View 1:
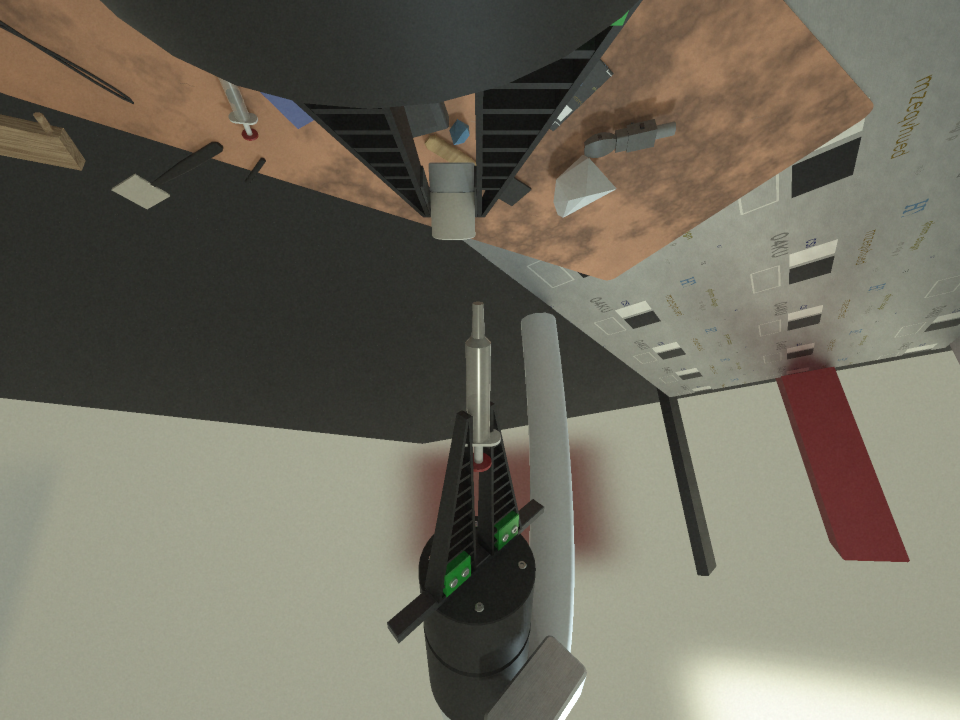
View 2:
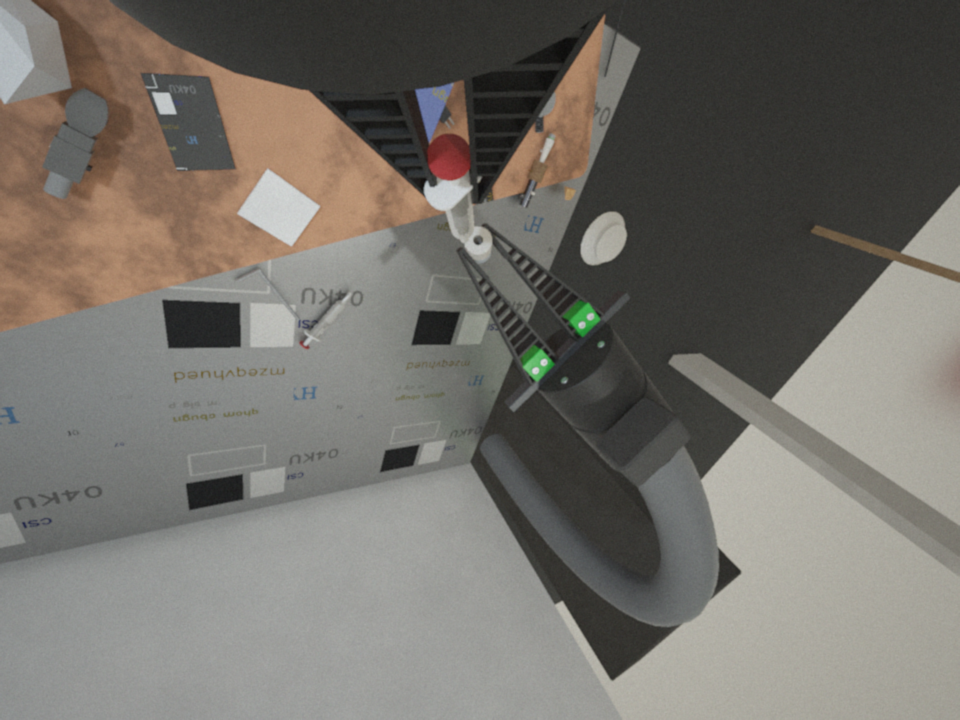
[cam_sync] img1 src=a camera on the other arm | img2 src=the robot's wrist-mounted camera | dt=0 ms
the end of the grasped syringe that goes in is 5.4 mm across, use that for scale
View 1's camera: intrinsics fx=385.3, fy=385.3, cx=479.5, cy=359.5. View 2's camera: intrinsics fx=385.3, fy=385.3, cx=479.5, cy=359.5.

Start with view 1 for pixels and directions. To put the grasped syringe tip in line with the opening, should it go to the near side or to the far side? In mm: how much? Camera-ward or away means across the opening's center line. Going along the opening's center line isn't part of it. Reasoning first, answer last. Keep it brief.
View 1: tip at (478, 303), opening at (453, 236)
View 2: tip at (464, 238), opening at (478, 240)
Let g be the gap along the axis, d the offset away from view 1's camera, and s the offset to the right in view 1
s ≈ 8.8 mm
In view 1 it looks 25.0 mm out along the axis: 0.99 g - 0.16 d = 25.0
In view 2 it looks 1.1 mm out along the axis: 0.27 g + 0.75 d - 0.6 s = 1.1
Solving: g = 25.2 mm, d = -0.6 mm
=> Far side, 0.6 mm
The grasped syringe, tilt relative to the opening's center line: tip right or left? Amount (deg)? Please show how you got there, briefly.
Tip at (478, 303)
50 mm back along its center line: (478, 409)
If it were straight, that would be at (478, 409)
The difference has a component of 0.0 px right
At about 2.21 px/mm, that's 0.0 / 2.21 = 0.0 mm
Its rear end leans asin(0.0 / 50) = 0° that way
=> 0°
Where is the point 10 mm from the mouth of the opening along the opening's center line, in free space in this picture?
(454, 264)
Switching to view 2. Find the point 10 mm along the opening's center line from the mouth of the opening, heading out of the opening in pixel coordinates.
(477, 234)
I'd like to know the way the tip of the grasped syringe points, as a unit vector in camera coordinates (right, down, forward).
[0.01, -0.03, 1.00]
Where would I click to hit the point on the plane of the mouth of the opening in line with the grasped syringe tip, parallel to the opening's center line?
(467, 251)
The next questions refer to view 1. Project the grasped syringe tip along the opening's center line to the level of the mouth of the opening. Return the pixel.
(477, 236)
